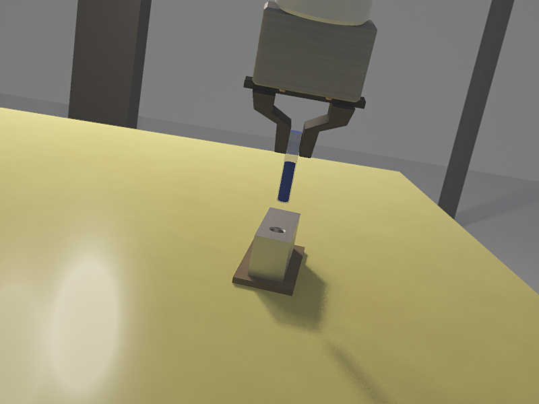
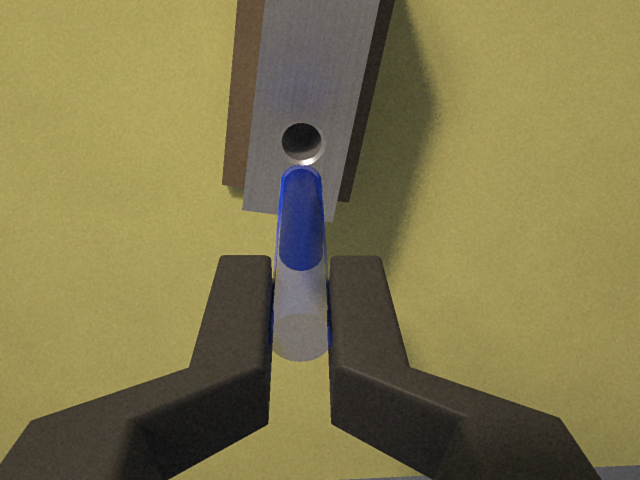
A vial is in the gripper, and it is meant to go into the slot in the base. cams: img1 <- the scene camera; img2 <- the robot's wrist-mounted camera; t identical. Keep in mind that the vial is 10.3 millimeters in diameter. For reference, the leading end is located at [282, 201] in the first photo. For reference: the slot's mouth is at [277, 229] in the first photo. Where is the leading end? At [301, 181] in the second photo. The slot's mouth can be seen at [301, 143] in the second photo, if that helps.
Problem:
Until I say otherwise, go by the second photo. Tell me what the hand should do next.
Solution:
It's lined up and straight, so slide it straight in.
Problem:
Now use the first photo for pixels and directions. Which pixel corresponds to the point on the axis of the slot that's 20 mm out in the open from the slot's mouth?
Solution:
[281, 206]
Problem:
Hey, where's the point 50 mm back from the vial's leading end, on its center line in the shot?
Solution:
[294, 140]
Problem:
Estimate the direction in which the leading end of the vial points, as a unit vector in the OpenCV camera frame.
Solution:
[-0.17, 0.95, 0.27]
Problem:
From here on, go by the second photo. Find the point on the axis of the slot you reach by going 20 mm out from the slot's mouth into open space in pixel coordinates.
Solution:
[301, 173]
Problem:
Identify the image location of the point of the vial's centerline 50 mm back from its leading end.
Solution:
[300, 311]
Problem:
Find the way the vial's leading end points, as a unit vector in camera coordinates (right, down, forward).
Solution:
[-0.03, -0.53, 0.85]
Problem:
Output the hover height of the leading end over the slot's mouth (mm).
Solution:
24.1 mm
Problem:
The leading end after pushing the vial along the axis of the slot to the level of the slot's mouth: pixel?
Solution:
[301, 144]
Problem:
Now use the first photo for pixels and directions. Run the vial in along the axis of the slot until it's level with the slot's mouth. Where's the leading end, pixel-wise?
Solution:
[277, 229]
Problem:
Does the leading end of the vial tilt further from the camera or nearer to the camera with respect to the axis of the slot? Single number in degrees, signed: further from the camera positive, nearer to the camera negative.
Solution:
-0.1
